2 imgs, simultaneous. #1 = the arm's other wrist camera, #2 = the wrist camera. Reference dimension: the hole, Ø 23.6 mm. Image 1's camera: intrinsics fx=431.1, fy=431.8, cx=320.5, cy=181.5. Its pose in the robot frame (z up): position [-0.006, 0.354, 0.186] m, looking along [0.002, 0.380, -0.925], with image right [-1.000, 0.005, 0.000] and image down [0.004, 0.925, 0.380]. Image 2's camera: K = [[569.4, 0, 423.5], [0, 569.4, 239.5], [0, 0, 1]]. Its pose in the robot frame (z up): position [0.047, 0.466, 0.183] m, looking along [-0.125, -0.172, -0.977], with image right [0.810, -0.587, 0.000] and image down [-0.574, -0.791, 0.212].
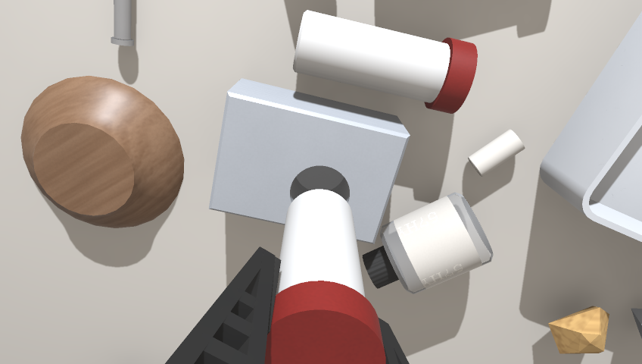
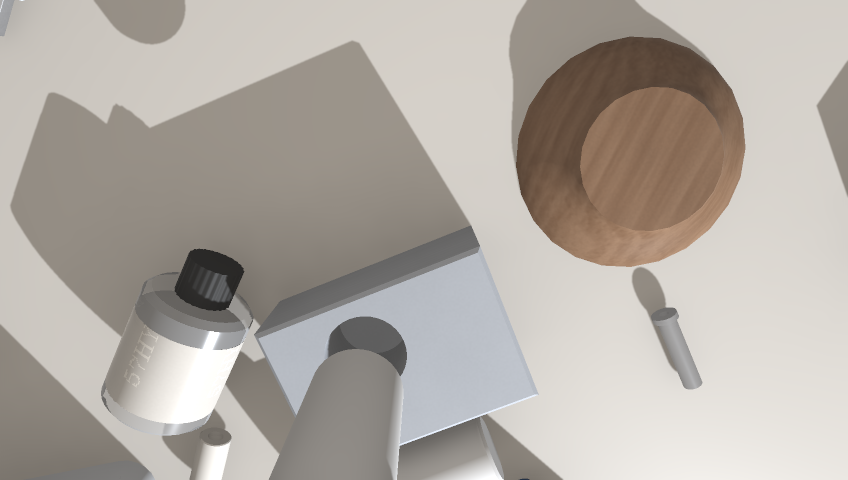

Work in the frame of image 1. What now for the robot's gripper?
It's lined up and straight, so push it straight in.
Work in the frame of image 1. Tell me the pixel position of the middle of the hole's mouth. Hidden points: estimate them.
(319, 193)
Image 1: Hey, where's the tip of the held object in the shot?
(319, 218)
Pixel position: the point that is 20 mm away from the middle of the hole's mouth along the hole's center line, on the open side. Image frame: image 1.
(319, 217)
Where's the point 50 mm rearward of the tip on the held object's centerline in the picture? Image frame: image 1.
(319, 315)
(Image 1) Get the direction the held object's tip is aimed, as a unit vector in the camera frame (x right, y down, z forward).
[0.00, -0.38, 0.92]
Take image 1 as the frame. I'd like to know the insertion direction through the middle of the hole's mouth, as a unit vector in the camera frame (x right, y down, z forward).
[0.00, -0.38, 0.92]
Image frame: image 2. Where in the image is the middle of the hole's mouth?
(365, 355)
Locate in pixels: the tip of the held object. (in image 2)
(357, 390)
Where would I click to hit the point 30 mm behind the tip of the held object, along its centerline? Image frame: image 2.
(339, 462)
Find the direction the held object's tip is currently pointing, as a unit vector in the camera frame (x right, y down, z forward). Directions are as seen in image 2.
[0.00, -0.21, 0.98]
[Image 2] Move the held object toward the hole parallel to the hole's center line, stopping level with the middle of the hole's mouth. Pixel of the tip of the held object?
(366, 355)
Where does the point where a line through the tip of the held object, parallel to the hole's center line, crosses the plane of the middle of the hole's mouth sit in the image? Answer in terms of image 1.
(319, 193)
